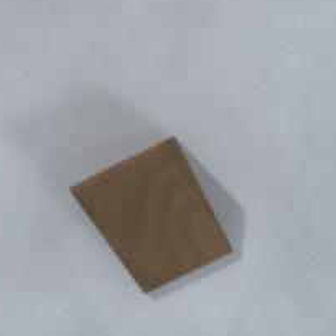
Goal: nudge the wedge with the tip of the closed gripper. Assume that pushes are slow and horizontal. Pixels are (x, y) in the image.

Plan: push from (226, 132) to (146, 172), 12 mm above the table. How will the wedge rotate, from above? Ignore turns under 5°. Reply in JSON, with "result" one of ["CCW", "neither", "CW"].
{"result": "CCW"}
